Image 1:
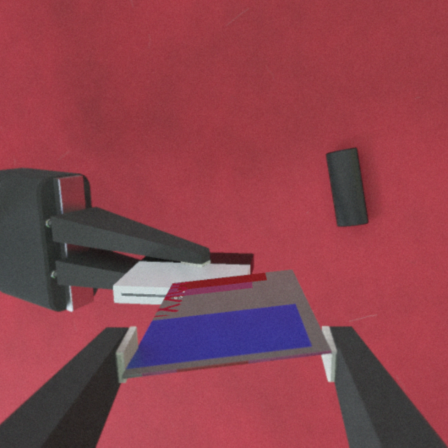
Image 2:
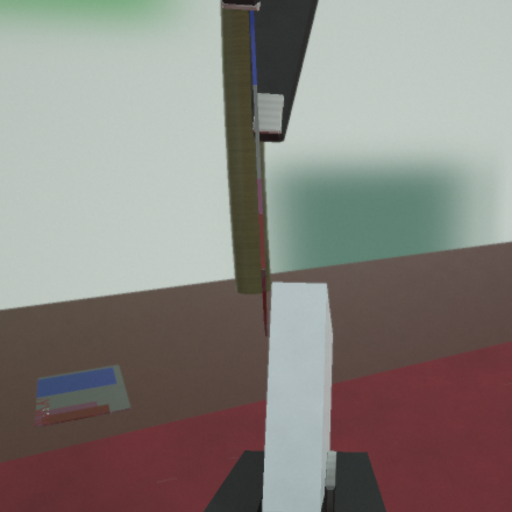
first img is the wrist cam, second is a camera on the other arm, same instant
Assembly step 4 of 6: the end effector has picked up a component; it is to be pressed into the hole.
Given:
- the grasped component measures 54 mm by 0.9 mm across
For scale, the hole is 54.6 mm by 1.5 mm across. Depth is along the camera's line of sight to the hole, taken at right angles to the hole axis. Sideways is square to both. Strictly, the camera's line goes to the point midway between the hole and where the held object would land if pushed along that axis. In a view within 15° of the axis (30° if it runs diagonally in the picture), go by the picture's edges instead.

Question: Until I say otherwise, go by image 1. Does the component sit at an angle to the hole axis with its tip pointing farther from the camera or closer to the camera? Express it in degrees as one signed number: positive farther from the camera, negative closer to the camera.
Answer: 8.7
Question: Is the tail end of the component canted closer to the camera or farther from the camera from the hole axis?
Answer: Closer
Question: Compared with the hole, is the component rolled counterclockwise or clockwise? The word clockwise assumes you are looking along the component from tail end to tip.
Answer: Counterclockwise
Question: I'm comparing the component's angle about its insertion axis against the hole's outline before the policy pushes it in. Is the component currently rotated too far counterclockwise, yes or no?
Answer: Yes.
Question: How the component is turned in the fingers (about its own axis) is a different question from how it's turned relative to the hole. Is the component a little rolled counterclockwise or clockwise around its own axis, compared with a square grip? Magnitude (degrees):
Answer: 6.1° counterclockwise
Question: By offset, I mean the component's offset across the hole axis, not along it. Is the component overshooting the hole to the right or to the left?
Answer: right
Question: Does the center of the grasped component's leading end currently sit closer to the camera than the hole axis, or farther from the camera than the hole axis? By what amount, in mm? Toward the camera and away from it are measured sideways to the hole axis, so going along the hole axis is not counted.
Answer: 24.5 mm closer
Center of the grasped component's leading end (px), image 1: [232, 277]
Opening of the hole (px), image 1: [177, 296]
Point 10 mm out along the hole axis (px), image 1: [171, 305]
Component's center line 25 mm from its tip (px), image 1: [231, 293]
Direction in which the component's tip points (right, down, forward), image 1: [-0.05, -0.13, 0.99]
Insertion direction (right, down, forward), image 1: [0.08, -0.23, 0.97]
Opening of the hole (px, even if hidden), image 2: [309, 314]
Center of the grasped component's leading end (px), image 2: [265, 308]
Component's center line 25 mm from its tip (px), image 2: [261, 219]
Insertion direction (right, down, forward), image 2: [-0.02, 0.99, -0.17]
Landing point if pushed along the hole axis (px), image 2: [263, 331]
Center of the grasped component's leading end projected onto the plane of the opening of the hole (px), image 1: [234, 272]
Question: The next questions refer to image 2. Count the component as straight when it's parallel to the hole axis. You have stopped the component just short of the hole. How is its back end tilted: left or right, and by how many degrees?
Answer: Left, 5.1°
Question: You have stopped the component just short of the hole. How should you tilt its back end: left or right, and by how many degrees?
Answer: Right, 5.1°
